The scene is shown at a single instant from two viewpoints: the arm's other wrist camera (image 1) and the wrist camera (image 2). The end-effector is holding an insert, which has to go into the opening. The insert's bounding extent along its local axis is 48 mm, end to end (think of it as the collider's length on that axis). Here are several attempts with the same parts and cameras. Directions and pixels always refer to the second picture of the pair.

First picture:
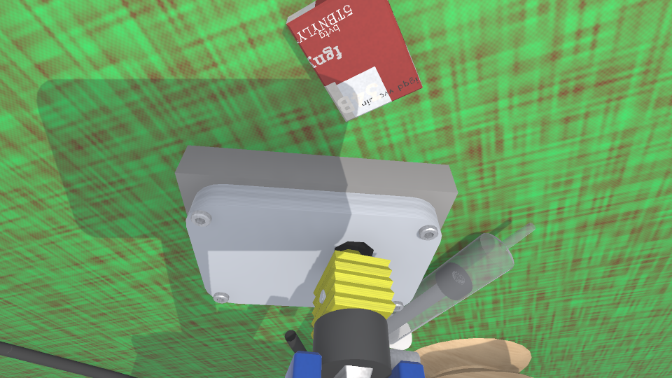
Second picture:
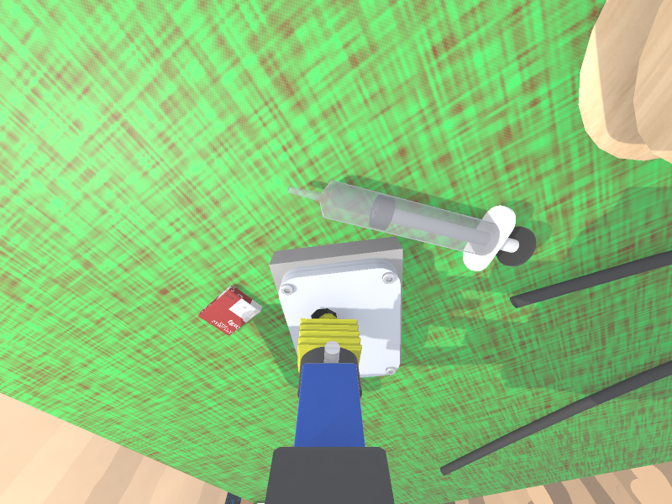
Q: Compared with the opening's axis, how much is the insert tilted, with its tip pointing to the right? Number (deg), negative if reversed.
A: -1
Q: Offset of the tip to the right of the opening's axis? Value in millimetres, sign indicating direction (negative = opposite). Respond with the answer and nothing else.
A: 2
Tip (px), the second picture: (328, 319)

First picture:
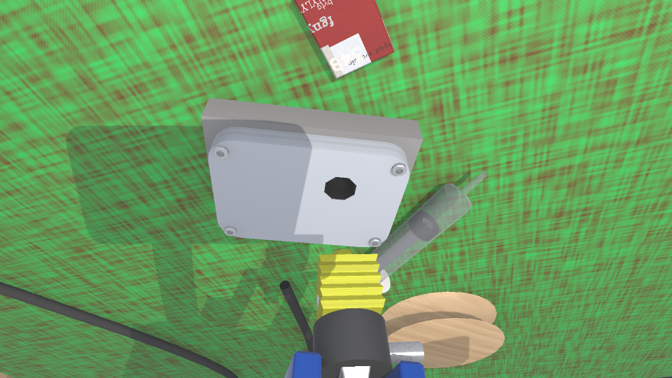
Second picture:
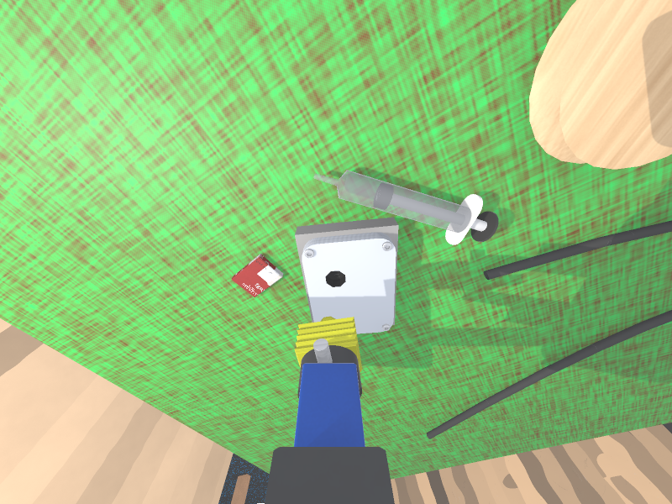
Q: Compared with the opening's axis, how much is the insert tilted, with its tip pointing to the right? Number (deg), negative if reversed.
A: -1
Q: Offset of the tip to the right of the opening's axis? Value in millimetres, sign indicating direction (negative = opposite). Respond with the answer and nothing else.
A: -4
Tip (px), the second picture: (328, 323)

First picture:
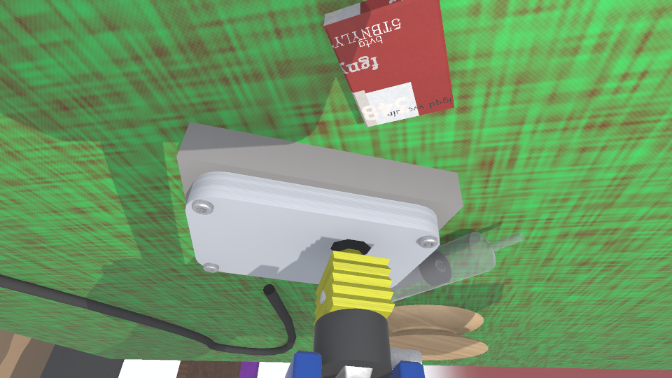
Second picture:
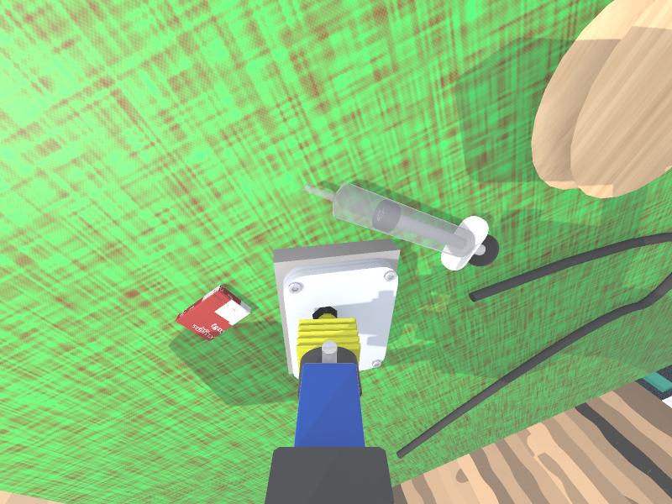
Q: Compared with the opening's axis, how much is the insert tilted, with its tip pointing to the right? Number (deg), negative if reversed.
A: 9
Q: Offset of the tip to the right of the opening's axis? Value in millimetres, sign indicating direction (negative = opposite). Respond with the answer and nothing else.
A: 1
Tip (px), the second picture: (327, 319)

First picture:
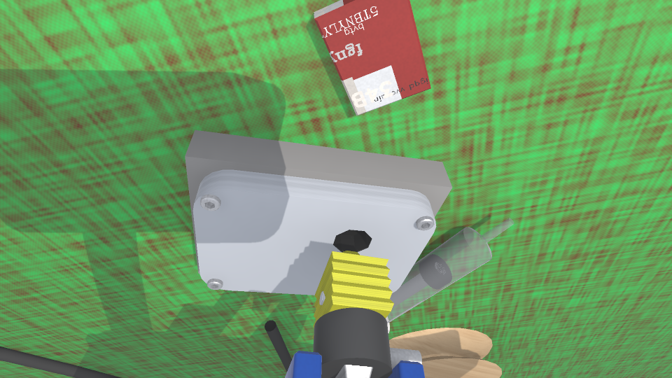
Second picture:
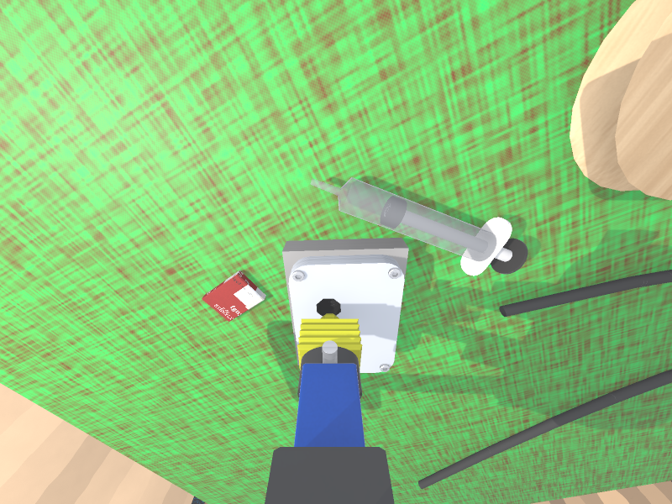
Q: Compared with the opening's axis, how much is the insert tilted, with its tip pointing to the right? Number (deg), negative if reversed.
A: 0
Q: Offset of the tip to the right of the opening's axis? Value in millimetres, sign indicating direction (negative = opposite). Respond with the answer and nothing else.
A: 1
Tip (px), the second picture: (329, 319)

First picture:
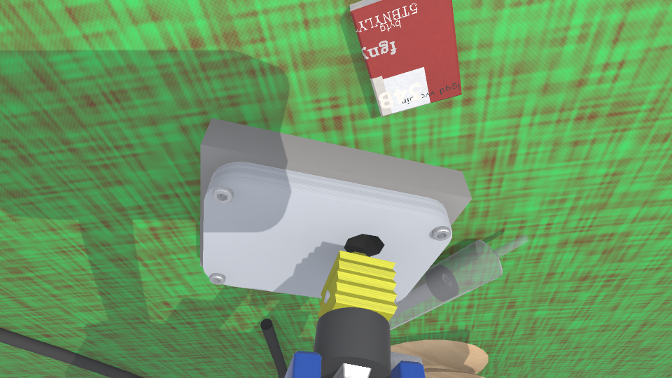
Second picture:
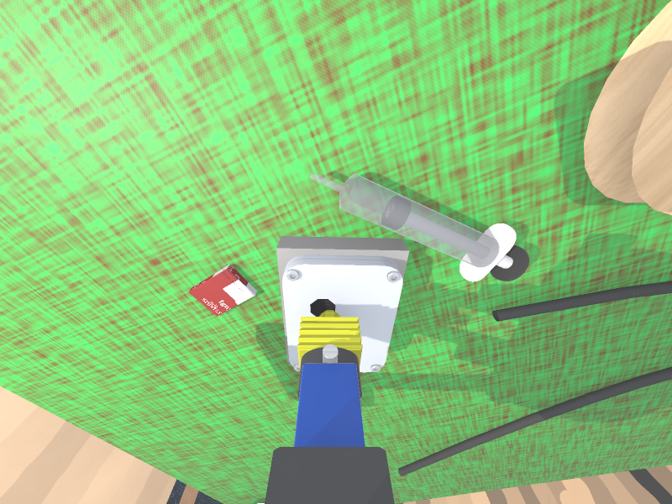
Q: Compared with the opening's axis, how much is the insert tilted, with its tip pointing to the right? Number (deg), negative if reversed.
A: 0
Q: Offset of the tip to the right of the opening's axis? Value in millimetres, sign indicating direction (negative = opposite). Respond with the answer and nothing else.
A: 4
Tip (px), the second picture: (329, 316)

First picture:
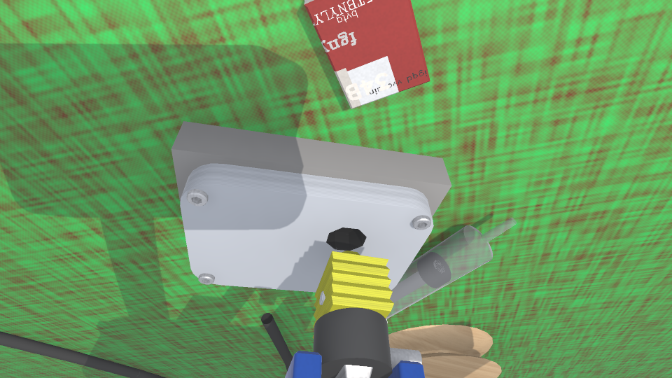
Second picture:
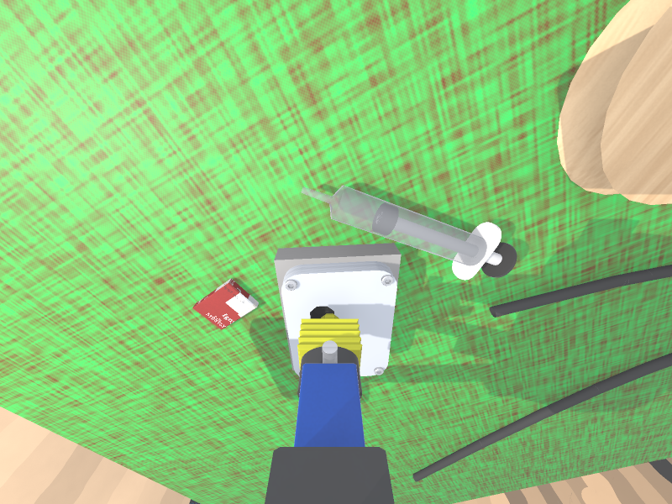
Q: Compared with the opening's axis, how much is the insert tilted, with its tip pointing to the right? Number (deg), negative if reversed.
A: 2
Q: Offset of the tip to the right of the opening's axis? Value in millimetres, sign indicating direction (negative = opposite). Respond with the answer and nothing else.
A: 4
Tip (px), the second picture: (329, 319)
